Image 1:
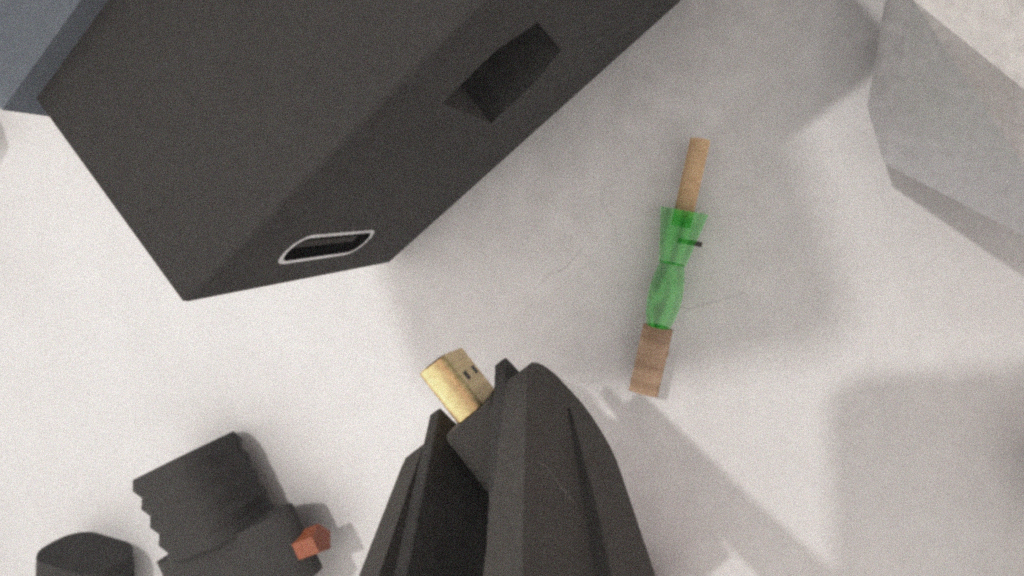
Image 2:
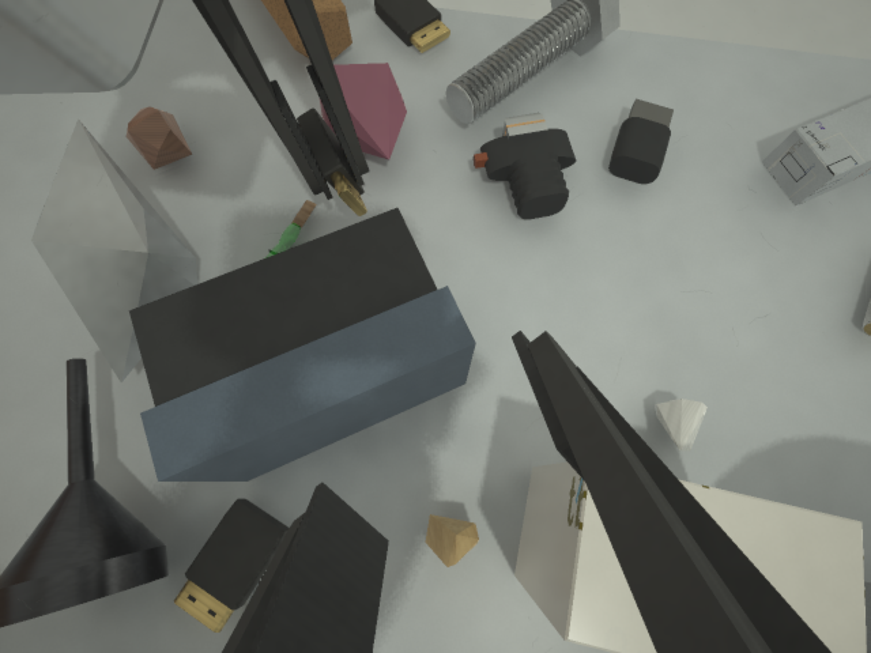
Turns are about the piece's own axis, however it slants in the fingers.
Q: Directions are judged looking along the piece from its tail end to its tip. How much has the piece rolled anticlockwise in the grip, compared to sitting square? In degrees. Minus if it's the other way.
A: -11
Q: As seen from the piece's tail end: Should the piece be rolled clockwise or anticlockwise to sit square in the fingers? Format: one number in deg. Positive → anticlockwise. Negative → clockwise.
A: 11
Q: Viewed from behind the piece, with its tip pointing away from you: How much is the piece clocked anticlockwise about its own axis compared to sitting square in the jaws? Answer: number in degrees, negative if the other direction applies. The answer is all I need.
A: -11
